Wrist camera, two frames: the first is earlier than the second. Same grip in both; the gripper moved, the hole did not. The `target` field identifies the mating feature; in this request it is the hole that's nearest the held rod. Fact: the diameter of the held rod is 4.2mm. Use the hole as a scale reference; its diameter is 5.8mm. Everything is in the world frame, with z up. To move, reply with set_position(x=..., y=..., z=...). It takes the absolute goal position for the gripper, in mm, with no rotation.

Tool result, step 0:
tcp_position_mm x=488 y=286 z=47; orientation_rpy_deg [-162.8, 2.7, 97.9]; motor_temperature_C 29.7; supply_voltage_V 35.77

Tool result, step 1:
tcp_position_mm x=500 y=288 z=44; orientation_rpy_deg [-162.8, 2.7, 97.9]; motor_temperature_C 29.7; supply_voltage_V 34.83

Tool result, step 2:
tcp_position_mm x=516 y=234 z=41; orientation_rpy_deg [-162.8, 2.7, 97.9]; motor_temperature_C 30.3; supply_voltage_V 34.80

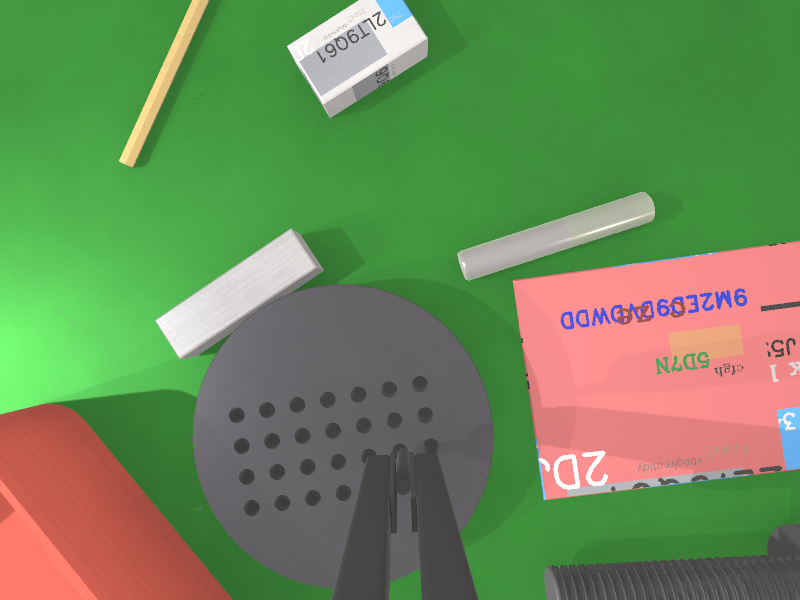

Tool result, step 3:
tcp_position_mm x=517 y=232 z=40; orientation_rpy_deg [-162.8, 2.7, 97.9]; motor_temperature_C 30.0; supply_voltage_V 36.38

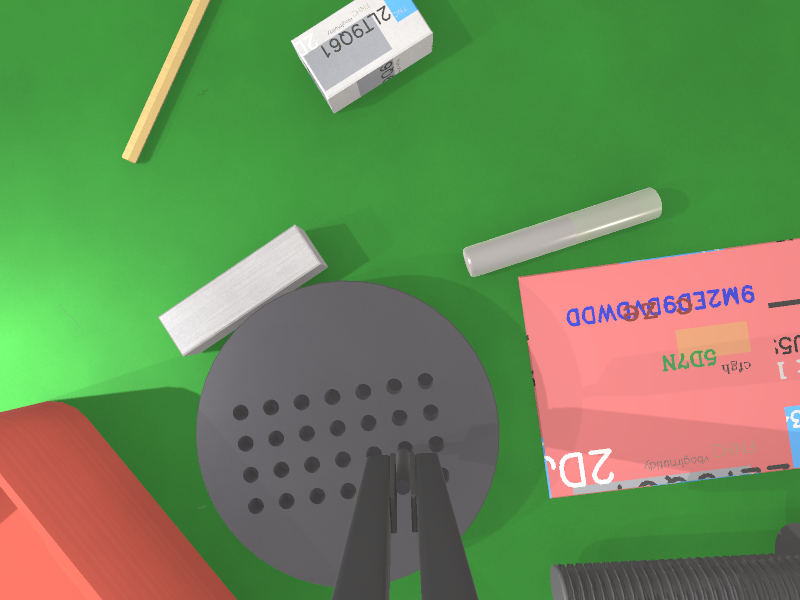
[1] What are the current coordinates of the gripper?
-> x=517 y=232 z=40
